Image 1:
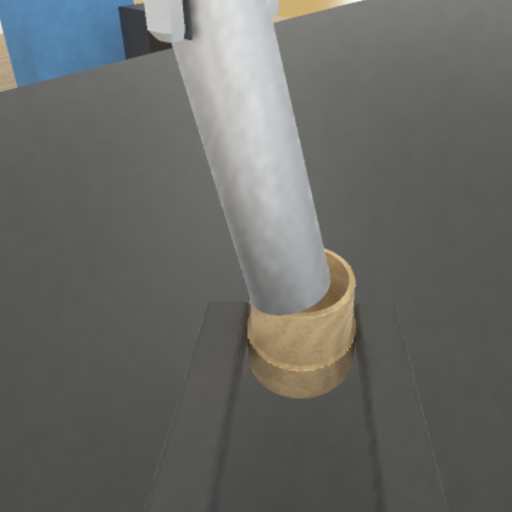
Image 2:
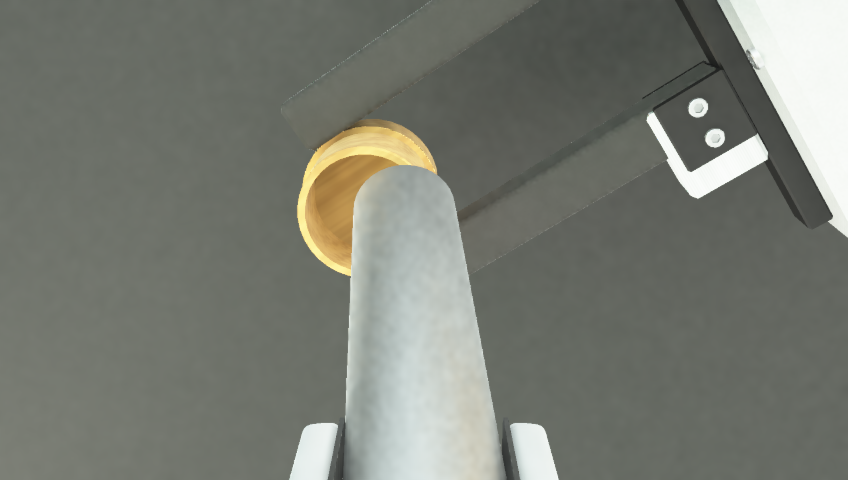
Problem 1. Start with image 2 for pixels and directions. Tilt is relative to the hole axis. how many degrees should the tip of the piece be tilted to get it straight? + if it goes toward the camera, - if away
-13°
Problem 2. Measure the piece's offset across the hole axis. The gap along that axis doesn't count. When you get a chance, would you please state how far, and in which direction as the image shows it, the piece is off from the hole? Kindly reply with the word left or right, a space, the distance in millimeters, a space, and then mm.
right 8.3 mm
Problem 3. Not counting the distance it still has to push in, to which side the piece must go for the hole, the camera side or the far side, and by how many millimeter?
To the far side, 3.5 mm.
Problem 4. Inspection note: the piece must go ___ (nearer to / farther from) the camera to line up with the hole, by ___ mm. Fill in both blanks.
Farther from, 3.5 mm
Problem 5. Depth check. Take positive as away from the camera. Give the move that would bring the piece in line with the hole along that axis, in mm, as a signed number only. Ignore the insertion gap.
+3.5
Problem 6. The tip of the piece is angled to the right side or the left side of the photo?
It is angled to the left side.
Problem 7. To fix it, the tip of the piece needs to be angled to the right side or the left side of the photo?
It needs to be angled to the right side.
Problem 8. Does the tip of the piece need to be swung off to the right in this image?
Yes.
